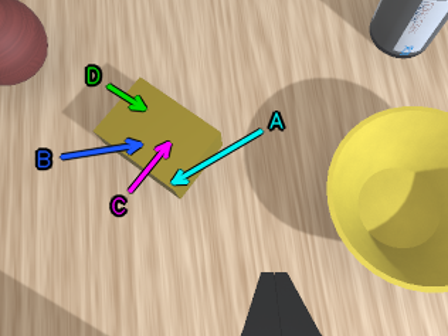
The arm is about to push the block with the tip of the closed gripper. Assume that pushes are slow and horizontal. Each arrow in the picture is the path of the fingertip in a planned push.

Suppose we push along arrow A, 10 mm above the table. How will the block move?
It slides, and turns clockwise by about 15° (seen from above).

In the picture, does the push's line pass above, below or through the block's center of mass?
Below it

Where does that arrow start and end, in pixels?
From (260, 131) to (173, 182)
